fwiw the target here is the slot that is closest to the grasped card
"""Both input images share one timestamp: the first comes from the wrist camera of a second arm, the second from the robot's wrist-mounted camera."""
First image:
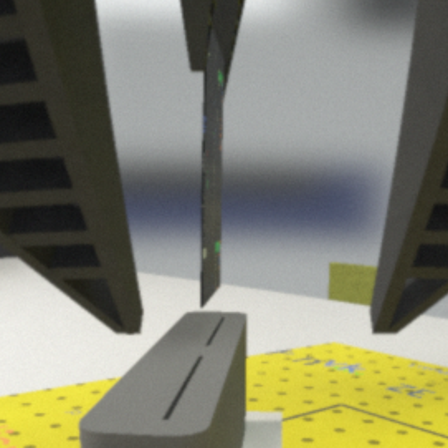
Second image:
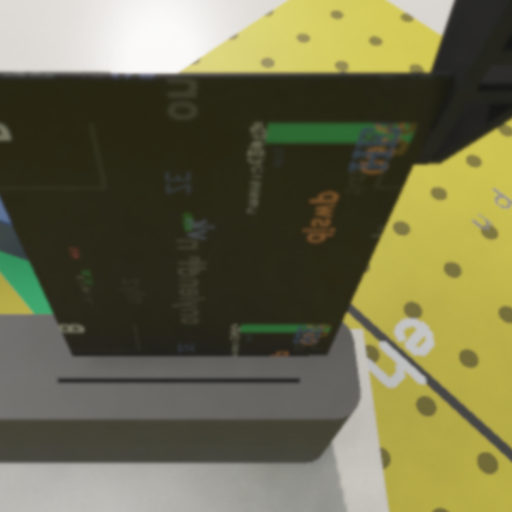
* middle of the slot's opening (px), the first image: x=216, y=329
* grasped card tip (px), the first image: x=211, y=296
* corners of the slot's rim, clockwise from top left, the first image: x=221, y=317, x=225, y=317, x=209, y=345, x=205, y=345
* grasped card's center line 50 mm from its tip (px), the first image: x=213, y=146
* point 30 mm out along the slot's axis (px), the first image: x=217, y=238
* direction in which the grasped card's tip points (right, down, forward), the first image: [-0.02, 0.97, 0.22]
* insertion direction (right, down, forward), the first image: [-0.02, 0.98, 0.21]
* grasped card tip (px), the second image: x=200, y=354
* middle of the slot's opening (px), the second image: x=179, y=380
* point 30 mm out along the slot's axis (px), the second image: x=176, y=329
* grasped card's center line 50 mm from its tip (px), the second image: x=199, y=239
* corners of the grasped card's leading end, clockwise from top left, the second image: x=79, y=353, x=320, y=352, x=320, y=356, x=79, y=357
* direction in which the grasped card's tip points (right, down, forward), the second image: [-0.01, 0.55, 0.83]
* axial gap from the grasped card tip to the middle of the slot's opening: 10 mm
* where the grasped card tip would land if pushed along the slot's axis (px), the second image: x=199, y=370
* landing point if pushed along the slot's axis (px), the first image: x=211, y=327
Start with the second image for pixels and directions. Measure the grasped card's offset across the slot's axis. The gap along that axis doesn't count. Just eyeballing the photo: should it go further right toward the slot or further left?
It should go further left.
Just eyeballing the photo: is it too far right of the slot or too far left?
It's too far right.
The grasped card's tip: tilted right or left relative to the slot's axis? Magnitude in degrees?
right, 1 degree
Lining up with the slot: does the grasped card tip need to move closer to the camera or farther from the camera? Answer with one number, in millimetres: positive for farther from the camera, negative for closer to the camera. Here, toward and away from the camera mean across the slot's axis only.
-2
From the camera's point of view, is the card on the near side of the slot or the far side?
The far side.
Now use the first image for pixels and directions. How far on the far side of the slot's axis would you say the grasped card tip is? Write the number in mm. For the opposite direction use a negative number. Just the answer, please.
+5
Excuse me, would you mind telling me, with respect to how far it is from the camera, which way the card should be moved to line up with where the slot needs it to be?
Nearer the camera
